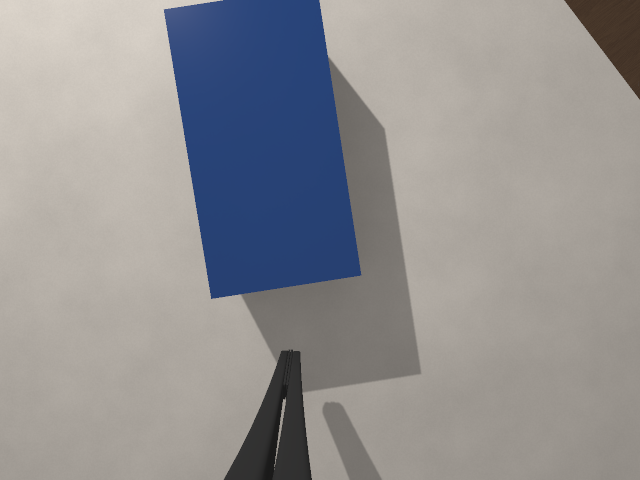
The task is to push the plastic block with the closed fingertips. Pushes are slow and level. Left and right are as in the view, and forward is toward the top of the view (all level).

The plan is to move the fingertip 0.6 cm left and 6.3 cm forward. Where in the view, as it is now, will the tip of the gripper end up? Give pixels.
[276, 206]

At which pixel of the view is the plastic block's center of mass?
[270, 155]

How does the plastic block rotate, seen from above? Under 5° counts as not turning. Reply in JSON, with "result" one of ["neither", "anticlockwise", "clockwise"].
{"result": "neither"}
